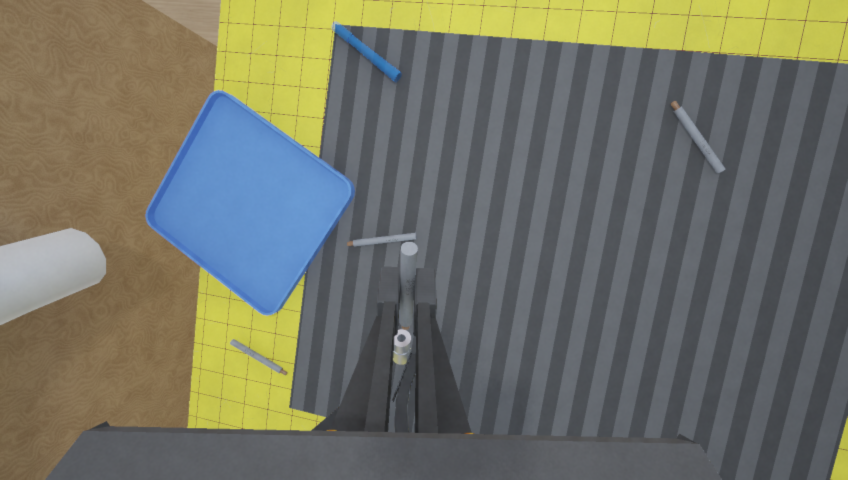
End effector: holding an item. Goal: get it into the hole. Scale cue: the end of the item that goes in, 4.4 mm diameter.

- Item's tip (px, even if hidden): [405, 327]
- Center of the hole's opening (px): [401, 338]
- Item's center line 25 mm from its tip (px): [406, 306]
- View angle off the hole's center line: 29°
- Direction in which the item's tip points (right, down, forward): [-0.06, 0.61, 0.79]
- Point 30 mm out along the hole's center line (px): [401, 309]
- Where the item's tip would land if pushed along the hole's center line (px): [405, 335]
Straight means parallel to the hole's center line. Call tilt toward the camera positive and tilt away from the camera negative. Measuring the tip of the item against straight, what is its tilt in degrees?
-6°
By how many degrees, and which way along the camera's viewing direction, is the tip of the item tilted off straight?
6° away from the camera
